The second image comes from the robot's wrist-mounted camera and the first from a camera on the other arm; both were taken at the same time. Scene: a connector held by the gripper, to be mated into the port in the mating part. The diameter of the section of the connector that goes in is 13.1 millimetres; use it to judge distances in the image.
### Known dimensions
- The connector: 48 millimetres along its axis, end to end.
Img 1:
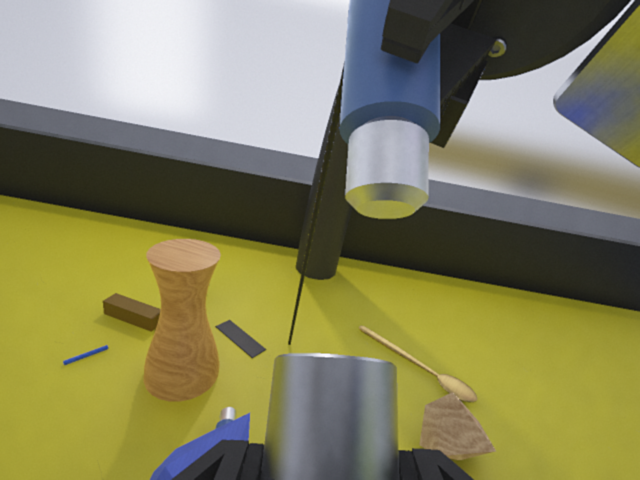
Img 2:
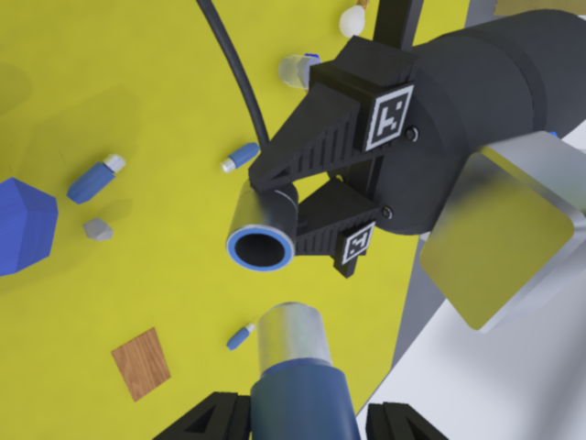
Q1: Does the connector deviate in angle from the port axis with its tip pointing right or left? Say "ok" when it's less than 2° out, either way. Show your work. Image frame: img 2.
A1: Tip at (288, 314)
10 mm back along its center line: (295, 363)
If it were straight, that would be at (284, 364)
The difference has a component of 10.6 px right
At about 5.52 px/mm, that's 10.6 / 5.52 = 1.9 mm
Its rear end leans asin(1.9 / 10) = 11° that way, so its tip points left
=> Left
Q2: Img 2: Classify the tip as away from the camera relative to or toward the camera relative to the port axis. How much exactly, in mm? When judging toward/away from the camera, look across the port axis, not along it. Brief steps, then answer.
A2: Img 2: tip at (288, 314), port at (259, 251)
Img 1: tip at (385, 210), port at (335, 361)
Let g be the gap along the axis, d the offset away from img 2's camera, and s the offset to the right in img 2
s ≈ 8.5 mm
In img 2 it looks 11.7 mm out along the axis: 0.75 g + 0.66 d - 0.04 s = 11.7
In img 1 it looks 6.9 mm across the axis (right is positive): -1.0 d - 0.08 s = 6.9
Solving: g = 22.7 mm, d = -7.6 mm
=> Toward, 7.6 mm
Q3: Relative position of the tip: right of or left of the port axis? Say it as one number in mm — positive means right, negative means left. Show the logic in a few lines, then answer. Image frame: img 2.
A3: Tip at (288, 314), port at (259, 251)
Gap along the axis ≈ 22.6 mm
Pushed straight in, it lands at (294, 235)
Its miss has a component of 32.1 px right
Scale that way ≈ 3.79 px/mm
Offset = 32.1 / 3.79 = 8.5 mm
=> +8.5
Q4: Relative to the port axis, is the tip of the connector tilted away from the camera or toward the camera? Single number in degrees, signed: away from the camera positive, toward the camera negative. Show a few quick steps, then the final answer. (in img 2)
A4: Tip at (288, 314)
10 mm back along its center line: (295, 363)
If it were straight, that would be at (284, 364)
The difference has a component of 0.8 px toward the camera
At about 2.41 px/mm, that's 0.8 / 2.41 = 0.3 mm
Its rear end leans asin(0.3 / 10) = 2° that way, so its tip points away from the camera
=> +2
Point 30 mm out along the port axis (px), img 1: (342, 198)
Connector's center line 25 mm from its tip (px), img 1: (390, 75)
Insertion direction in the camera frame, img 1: [-0.07, 0.91, -0.41]
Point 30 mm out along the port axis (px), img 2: (239, 362)
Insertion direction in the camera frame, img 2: [0.06, -0.68, 0.74]
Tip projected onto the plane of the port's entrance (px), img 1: (387, 358)
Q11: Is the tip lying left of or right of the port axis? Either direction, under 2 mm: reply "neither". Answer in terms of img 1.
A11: Right
